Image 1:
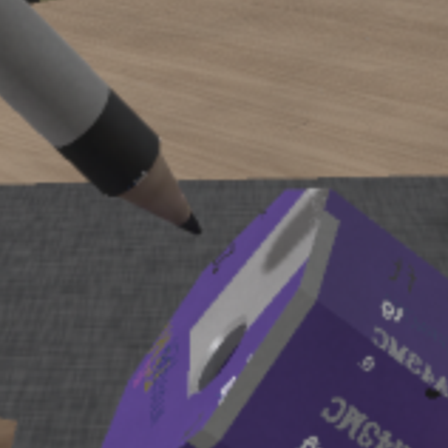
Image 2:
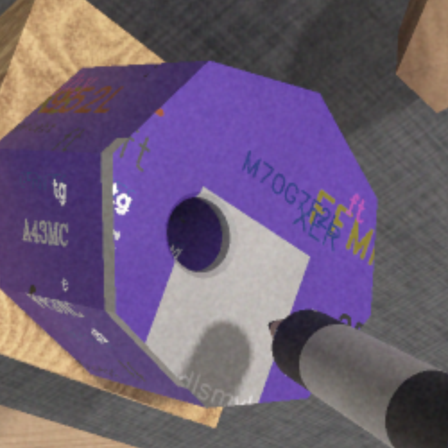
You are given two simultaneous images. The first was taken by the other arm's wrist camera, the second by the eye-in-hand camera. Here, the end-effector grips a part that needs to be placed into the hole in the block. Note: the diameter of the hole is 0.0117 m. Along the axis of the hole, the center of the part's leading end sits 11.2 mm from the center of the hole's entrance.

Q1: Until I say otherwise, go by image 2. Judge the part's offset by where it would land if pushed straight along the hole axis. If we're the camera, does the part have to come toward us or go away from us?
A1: toward us

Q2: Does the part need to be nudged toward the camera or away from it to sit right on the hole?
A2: Toward it

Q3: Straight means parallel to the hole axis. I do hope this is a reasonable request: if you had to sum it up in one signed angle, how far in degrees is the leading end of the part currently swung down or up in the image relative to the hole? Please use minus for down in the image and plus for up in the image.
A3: +6°

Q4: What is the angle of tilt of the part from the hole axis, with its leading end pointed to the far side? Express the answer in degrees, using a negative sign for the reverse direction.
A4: 20

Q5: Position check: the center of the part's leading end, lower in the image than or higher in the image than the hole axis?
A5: lower

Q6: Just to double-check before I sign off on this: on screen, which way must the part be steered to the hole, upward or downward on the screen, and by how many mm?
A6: Upward, 12.2 mm
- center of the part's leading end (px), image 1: (199, 232)
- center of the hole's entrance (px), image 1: (218, 354)
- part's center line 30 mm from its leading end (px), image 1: (57, 93)
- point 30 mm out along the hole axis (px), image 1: (45, 230)
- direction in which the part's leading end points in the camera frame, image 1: [0.65, 0.50, 0.57]
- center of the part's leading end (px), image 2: (271, 324)
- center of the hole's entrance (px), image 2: (202, 235)
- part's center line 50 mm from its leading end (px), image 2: (420, 411)
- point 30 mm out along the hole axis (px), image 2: (335, 251)
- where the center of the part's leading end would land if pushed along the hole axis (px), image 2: (227, 316)
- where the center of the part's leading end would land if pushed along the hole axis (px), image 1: (260, 278)

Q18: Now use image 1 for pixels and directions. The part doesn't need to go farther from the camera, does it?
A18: No, it doesn't.

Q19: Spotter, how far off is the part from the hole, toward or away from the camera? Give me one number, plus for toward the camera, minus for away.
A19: -6.0 mm

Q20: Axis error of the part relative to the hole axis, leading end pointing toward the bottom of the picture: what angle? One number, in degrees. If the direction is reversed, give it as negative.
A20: 6

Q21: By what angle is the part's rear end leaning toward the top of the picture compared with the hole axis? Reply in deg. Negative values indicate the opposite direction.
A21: 6
